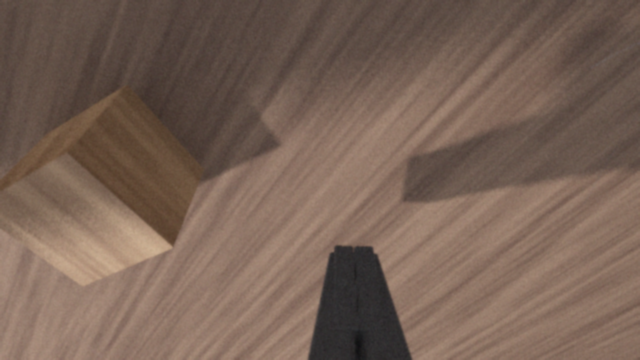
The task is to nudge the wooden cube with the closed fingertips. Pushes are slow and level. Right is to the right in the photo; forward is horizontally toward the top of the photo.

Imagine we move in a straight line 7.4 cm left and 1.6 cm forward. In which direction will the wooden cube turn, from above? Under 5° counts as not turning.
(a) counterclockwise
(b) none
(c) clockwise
c

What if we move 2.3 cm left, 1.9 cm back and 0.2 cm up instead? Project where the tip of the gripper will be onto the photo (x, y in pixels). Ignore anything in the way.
[276, 310]

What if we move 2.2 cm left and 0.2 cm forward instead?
[273, 261]
